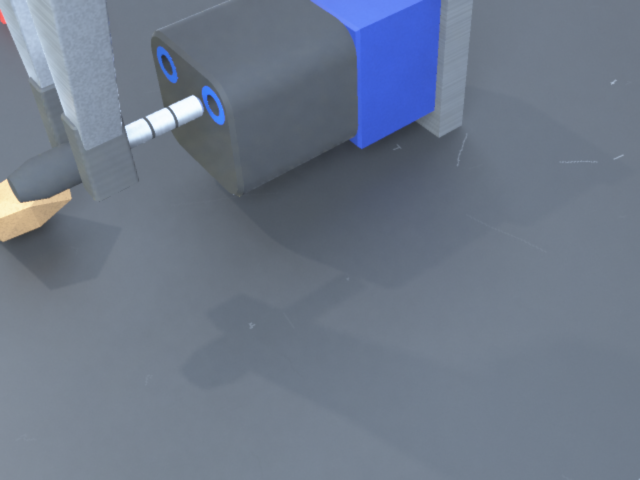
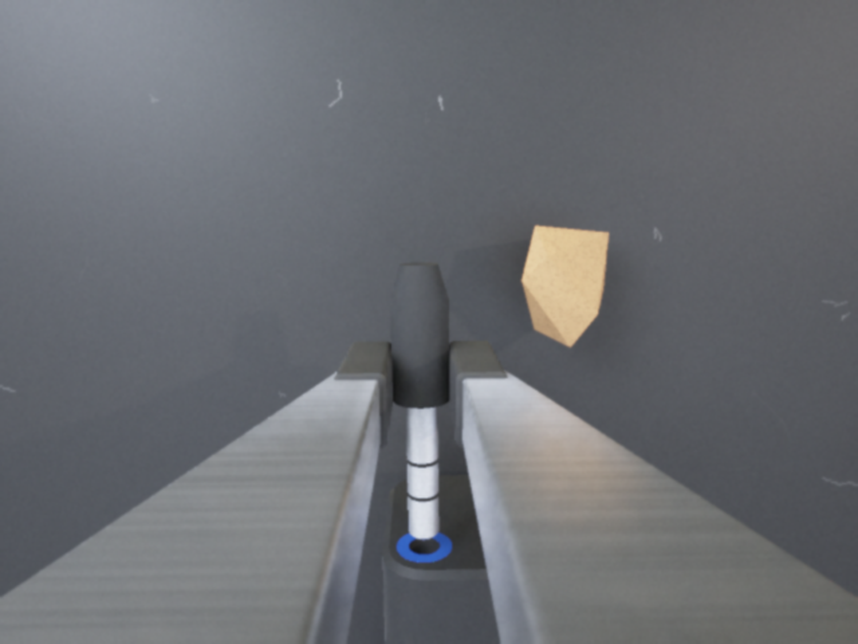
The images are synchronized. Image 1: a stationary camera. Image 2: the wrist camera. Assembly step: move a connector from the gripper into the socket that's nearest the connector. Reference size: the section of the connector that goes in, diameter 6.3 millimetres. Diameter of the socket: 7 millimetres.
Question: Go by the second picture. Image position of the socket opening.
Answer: (424, 545)
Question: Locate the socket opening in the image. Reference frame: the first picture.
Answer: (213, 105)
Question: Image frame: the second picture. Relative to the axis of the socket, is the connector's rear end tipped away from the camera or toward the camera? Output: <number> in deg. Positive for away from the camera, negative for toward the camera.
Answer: 0
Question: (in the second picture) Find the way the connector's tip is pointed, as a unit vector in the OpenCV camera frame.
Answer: [0.02, 0.98, 0.19]
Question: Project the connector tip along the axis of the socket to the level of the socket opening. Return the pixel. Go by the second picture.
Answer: (424, 552)
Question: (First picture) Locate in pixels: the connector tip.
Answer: (199, 104)
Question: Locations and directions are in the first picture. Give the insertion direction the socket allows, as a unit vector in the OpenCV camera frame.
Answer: [0.80, -0.45, 0.39]
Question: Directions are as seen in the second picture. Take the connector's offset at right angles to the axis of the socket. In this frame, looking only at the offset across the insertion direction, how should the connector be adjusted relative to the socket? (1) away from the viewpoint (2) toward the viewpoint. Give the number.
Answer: 1
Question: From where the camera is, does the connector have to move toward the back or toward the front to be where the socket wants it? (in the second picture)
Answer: back
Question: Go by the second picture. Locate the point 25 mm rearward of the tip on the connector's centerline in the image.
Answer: (421, 422)
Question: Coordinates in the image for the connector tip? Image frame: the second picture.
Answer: (424, 533)
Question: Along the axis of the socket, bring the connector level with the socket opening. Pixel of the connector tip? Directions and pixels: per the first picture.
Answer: (212, 98)
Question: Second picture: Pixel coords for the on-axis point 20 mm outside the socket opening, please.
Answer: (423, 460)
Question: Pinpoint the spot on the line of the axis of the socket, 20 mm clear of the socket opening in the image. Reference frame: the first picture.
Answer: (153, 133)
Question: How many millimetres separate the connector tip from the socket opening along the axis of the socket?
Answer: 4.3 mm
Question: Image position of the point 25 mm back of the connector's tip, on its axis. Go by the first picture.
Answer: (122, 139)
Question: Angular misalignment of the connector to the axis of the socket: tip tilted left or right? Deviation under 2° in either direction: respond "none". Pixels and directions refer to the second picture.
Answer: none
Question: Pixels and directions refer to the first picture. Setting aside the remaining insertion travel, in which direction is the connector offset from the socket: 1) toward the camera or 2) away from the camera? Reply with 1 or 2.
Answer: 1
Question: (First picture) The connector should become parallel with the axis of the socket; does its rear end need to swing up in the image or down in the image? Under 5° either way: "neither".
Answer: neither
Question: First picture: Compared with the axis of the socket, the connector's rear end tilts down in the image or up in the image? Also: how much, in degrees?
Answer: 0°
